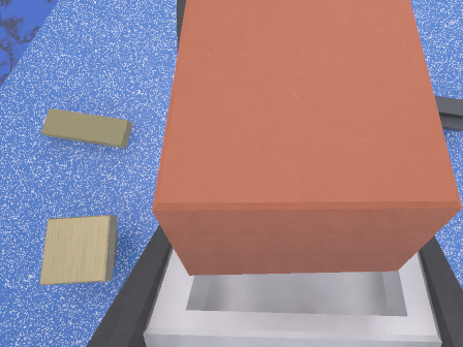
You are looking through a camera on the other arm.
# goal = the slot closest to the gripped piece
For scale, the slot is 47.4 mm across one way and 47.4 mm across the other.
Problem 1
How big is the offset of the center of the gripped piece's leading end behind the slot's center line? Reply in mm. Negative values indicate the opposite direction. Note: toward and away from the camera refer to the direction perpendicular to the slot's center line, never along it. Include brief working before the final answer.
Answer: Leading end at (292, 178), slot at (299, 227)
Gap along the axis ≈ 20.3 mm
Pushed straight in, it lands at (291, 239)
Its miss has a component of 12.3 px toward the viewer
Scale that way ≈ 3.07 px/mm
Offset = 12.3 / 3.07 = 4.0 mm
So: -4.0
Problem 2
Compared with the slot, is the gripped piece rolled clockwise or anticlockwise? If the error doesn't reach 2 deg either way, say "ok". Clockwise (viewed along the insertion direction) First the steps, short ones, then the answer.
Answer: Across its leading end, its midline runs from (203, 178) to (379, 178)
Matched to the slot, that would run from (204, 172) to (380, 183)
So it's rolled about 4° anticlockwise
So: Anticlockwise
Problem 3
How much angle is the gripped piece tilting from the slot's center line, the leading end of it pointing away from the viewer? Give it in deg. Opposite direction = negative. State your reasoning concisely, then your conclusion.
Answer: If it were straight, the gripped piece would be seen about 48° from end-on
It's seen about 25° from end-on
Its tail end leans 48 - 25 = 23° toward the viewer, so its leading end points away from the viewer
So: 23
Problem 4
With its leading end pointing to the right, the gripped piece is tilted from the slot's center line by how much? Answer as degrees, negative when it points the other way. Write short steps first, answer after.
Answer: Leading end at (292, 178)
30 mm back along its center line: (302, 105)
If it were straight, that would be at (295, 59)
The difference has a component of 8.6 px to the right
At about 5.52 px/mm, that's 8.6 / 5.52 = 1.6 mm
Its tail end leans asin(1.6 / 30) = 3° that way, so its leading end points to the left
So: -3
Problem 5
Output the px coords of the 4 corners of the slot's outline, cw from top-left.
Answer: (223, 165), (378, 170), (407, 316), (185, 310)
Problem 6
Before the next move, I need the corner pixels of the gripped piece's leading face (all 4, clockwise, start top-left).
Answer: (210, 103), (368, 105), (392, 268), (193, 272)
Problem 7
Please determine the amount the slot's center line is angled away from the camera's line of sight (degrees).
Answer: 42
